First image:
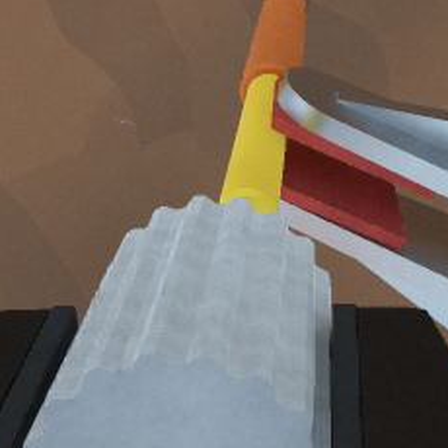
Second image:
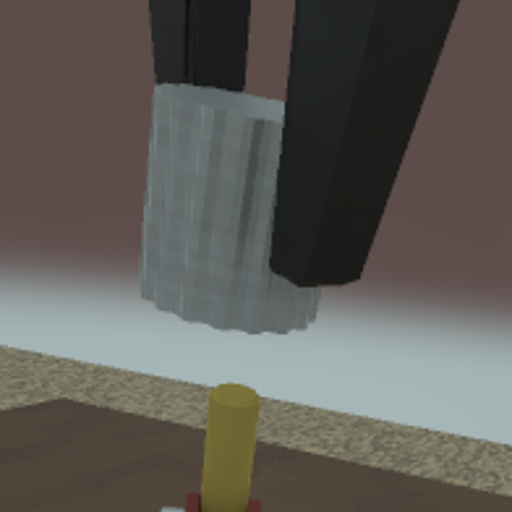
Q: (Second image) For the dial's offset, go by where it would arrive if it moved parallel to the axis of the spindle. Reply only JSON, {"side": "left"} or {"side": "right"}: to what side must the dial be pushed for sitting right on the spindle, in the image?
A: {"side": "right"}

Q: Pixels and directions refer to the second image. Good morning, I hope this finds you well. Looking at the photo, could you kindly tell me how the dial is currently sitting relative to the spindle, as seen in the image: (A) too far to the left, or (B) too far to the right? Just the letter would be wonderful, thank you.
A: A

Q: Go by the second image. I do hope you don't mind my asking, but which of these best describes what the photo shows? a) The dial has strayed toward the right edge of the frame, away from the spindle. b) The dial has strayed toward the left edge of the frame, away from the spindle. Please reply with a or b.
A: b

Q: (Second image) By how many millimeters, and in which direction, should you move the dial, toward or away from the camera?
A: 1 mm toward the camera

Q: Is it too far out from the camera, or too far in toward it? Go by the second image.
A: Too far out from the camera, 1 mm.

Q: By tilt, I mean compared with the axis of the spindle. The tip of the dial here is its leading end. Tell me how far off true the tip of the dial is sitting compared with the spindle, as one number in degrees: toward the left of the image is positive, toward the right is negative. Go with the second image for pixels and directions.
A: 3.2°
